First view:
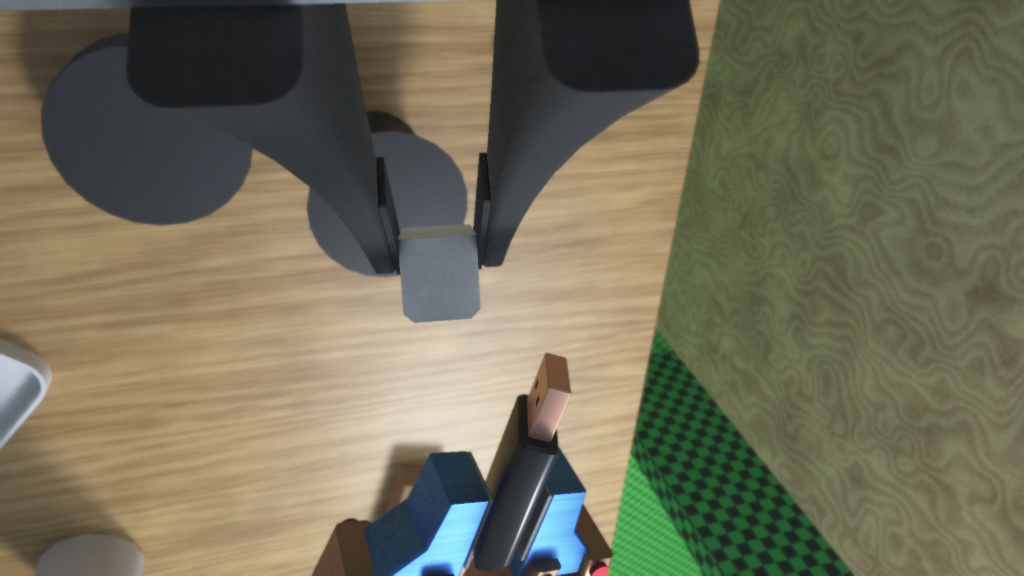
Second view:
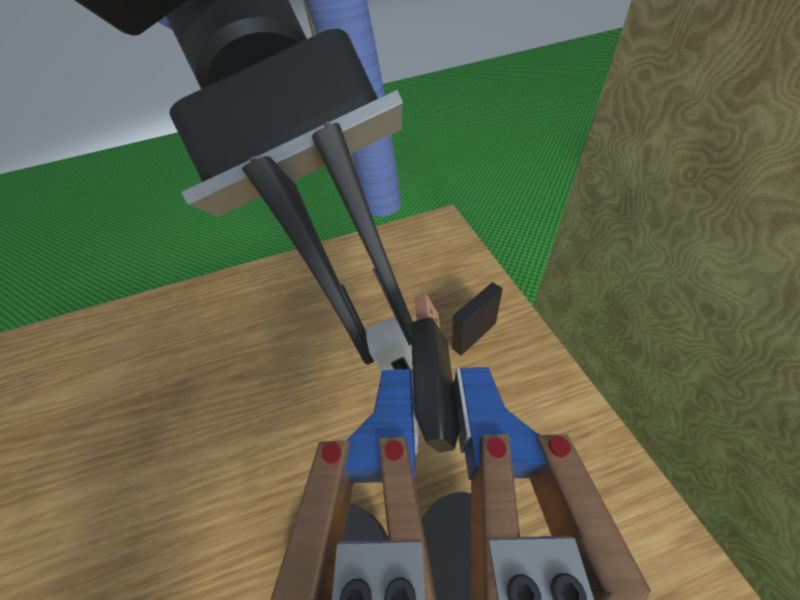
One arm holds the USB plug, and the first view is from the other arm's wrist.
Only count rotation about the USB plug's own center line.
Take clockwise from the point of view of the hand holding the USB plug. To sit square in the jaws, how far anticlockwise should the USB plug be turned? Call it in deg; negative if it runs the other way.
-23
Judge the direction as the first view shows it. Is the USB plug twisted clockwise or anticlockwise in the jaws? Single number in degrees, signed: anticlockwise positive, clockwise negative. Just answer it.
-23
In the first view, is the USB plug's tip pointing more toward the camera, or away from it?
Toward
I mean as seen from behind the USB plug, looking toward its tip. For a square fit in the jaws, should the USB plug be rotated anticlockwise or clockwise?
Clockwise
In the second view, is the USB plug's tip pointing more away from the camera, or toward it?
Away
